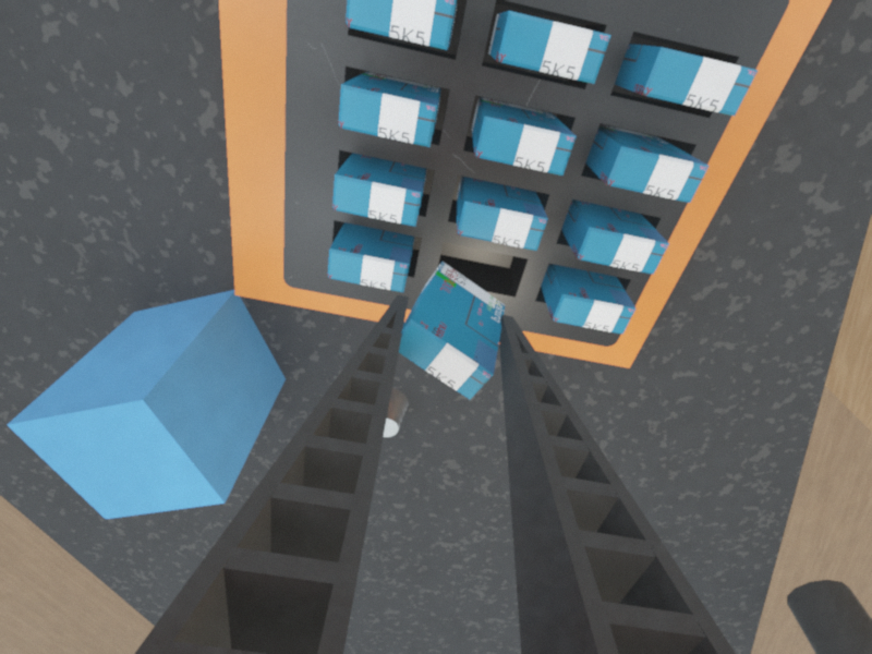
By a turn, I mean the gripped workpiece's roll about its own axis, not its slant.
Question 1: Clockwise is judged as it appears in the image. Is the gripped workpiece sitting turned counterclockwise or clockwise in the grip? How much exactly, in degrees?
Clockwise, 21°
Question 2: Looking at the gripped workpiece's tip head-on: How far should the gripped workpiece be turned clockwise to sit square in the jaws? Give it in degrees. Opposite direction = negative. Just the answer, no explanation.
21
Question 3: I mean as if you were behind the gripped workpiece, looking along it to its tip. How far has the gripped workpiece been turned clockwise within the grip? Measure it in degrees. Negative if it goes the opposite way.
21
